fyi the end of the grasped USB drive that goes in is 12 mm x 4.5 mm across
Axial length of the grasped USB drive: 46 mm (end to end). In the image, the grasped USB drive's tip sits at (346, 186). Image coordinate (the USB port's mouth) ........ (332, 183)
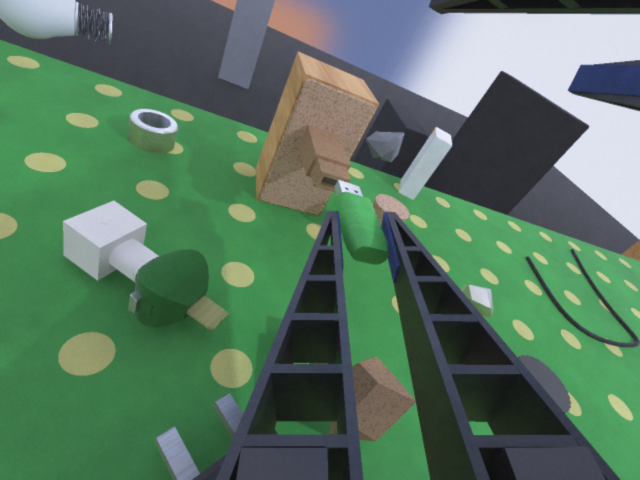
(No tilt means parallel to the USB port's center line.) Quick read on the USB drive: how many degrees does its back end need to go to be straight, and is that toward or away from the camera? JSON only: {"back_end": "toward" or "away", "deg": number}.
{"back_end": "toward", "deg": 3.2}

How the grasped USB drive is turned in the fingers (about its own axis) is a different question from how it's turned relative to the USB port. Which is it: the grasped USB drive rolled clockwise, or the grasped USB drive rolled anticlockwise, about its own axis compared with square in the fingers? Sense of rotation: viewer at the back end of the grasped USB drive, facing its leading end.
clockwise

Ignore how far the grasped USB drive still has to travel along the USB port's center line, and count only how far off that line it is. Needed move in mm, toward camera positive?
-8 mm

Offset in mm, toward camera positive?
8 mm
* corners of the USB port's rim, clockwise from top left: (323, 176), (344, 182), (340, 190), (319, 184)
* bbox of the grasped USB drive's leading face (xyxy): [333, 179, 359, 193]
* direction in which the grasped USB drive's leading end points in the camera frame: [-0.16, -0.71, 0.69]
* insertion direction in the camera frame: [-0.15, -0.67, 0.73]

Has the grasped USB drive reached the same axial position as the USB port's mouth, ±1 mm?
no
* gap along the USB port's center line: 17 mm
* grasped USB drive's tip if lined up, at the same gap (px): (338, 202)
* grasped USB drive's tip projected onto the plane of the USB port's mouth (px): (340, 167)
